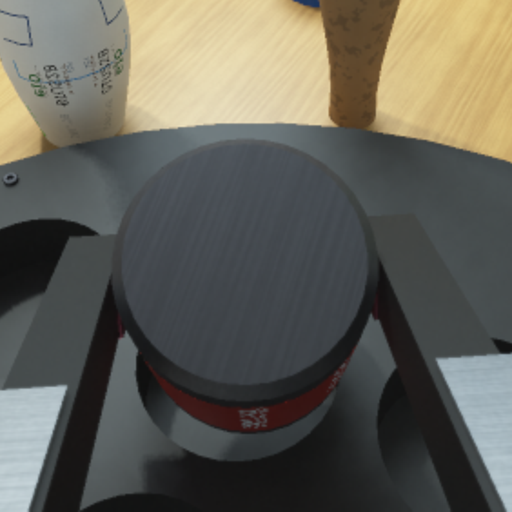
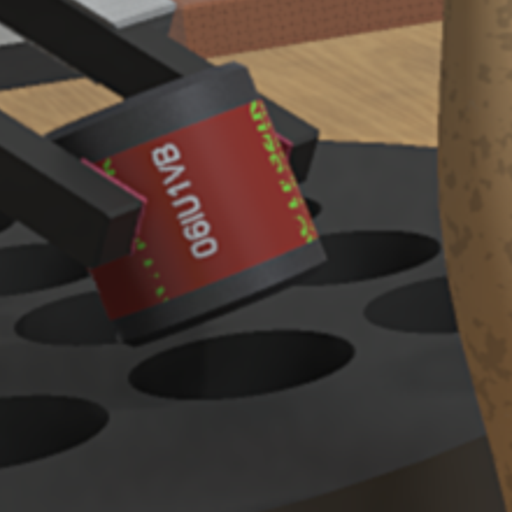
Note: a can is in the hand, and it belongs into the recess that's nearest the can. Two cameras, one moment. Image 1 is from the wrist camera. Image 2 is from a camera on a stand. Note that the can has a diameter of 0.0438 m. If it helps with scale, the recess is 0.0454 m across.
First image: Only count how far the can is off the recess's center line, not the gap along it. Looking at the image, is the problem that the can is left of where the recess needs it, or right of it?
It's right of it.
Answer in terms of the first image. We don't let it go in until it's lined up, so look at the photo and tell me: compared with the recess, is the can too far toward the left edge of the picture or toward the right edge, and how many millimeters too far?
Toward the right edge, 2.9 mm
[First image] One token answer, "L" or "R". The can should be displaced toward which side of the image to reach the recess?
L
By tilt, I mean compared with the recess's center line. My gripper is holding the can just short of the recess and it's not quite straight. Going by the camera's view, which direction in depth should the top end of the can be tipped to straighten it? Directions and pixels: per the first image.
Away from the camera
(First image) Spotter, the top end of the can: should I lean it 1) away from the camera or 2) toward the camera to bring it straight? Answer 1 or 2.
1
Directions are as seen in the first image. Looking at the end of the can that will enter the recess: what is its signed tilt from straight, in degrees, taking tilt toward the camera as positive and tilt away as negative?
-19.7°
